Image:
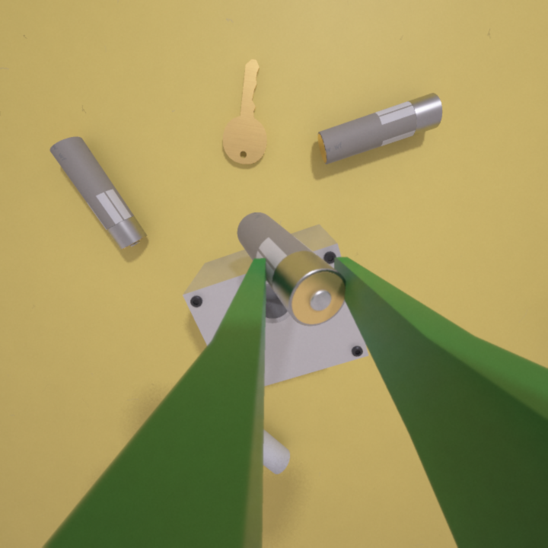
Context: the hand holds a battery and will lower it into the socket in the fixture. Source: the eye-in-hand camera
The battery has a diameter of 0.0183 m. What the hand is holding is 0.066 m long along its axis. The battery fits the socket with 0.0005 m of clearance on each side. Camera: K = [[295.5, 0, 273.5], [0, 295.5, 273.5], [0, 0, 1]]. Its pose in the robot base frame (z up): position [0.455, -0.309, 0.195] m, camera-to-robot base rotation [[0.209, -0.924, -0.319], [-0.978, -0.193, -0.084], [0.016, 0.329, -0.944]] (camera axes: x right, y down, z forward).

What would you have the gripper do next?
Tilt the battery's back end 18° left and 6° closer to the camera, pivoting on its leading end. Move the battery 9 mm right and 38 mm farther from the camera. Then guide it straight in.
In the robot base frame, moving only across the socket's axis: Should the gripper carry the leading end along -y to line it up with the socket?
Yes
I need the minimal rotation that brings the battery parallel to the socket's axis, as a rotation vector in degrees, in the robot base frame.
[-19, 3, 0]
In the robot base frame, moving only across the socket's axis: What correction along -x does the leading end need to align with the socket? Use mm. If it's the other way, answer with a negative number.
36
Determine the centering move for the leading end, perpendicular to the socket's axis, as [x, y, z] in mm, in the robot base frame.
[-35.9, -15.5, 0.0]
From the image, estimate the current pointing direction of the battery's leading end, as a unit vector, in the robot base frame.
[0.04, 0.32, -0.95]
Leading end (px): [256, 231]
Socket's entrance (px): [272, 303]
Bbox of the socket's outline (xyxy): [254, 286, 291, 320]
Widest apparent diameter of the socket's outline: 37 px
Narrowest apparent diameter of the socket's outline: 33 px
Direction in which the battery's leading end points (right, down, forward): [-0.32, -0.41, 0.85]
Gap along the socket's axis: 3 mm
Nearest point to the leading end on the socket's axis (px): [272, 306]
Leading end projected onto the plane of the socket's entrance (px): [256, 230]
